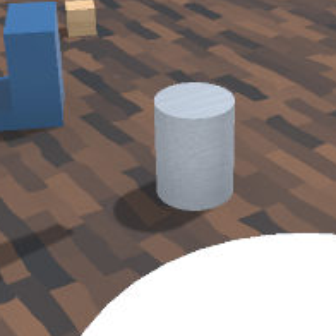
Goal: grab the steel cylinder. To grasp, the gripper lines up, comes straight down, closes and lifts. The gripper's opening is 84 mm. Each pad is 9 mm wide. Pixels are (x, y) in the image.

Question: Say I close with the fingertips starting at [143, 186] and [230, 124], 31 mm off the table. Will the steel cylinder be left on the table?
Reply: No.
